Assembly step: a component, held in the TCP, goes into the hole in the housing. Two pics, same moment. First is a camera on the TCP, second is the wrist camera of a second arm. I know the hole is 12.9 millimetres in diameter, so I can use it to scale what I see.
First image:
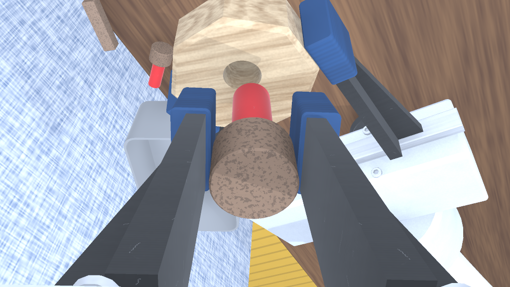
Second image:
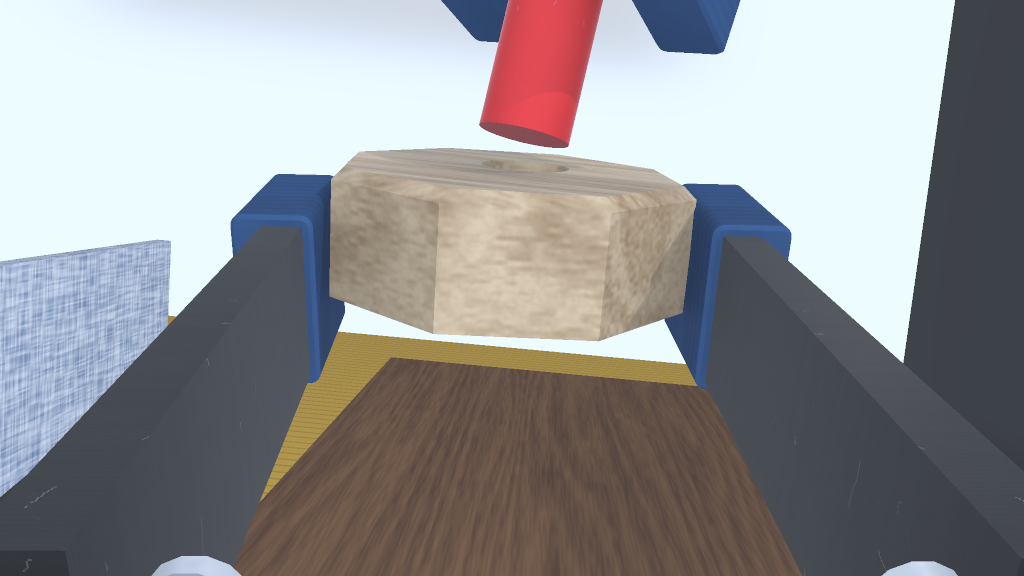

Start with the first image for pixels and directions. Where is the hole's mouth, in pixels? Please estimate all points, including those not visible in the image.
[242, 75]

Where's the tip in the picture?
[251, 99]

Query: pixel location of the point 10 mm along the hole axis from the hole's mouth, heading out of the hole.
[241, 96]

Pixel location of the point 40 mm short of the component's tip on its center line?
[253, 171]

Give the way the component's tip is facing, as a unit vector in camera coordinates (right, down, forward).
[-0.02, -0.54, 0.84]

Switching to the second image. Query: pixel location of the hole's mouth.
[525, 166]

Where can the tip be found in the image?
[523, 135]

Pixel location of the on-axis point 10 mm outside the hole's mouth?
[530, 96]

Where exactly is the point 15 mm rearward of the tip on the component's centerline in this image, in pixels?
[549, 28]

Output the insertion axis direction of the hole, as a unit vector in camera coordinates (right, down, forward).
[-0.07, 0.97, 0.25]

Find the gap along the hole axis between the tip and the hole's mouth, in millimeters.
5.0 mm

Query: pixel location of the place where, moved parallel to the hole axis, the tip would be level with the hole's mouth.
[521, 171]

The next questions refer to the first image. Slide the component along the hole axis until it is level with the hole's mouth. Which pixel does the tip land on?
[251, 89]

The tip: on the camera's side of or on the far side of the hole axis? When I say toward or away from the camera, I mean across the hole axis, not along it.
Far side

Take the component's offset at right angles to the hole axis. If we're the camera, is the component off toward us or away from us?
away from us

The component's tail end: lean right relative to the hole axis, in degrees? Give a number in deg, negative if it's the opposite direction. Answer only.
1

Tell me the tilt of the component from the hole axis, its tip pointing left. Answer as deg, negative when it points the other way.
1

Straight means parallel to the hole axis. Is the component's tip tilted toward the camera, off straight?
No.

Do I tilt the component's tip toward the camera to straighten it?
Yes.
